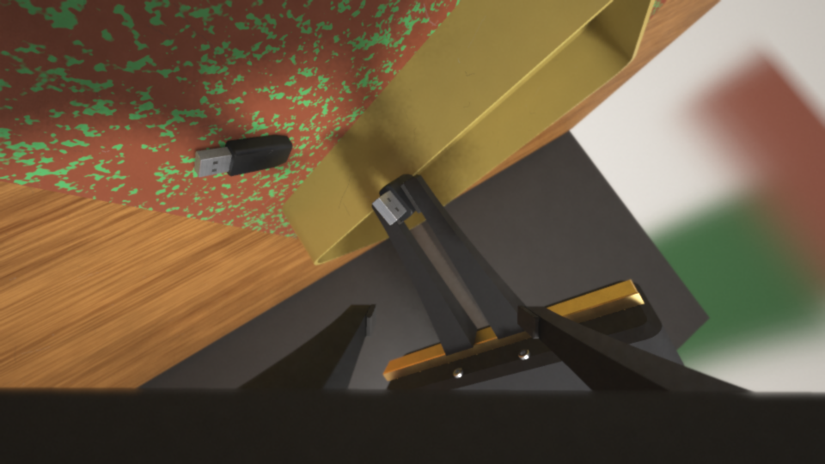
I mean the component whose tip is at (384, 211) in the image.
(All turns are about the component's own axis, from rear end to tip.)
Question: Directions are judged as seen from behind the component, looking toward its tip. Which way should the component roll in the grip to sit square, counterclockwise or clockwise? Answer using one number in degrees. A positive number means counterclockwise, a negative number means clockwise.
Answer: 7

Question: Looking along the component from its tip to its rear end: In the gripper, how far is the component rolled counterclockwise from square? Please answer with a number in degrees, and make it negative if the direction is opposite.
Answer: 7
